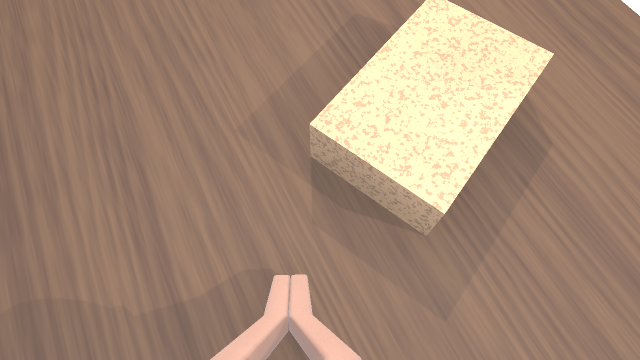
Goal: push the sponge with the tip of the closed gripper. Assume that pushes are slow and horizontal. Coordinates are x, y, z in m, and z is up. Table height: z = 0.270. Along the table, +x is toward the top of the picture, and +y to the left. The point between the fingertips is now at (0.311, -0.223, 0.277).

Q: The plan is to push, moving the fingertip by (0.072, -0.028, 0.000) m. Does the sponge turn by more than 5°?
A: Yes.

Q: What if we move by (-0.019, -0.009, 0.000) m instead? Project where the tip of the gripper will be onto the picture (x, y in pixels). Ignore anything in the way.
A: (314, 336)

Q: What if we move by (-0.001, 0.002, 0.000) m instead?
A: (286, 287)

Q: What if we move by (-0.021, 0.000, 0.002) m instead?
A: (288, 340)

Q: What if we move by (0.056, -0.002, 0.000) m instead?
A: (298, 158)

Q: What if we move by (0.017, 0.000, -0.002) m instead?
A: (292, 243)
